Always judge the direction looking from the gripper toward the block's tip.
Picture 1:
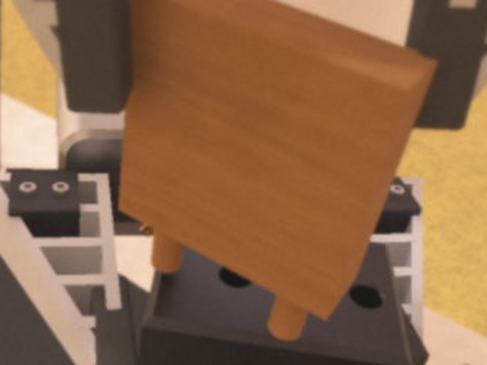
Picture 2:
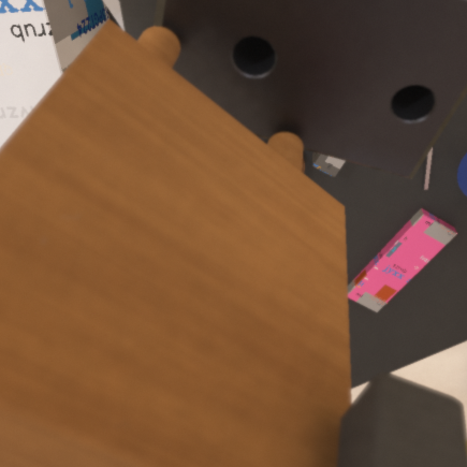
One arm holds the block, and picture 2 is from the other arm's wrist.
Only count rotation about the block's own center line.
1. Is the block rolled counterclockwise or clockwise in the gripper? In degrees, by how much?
clockwise, 27.8°

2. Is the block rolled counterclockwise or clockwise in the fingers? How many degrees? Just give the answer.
clockwise, 27.8°
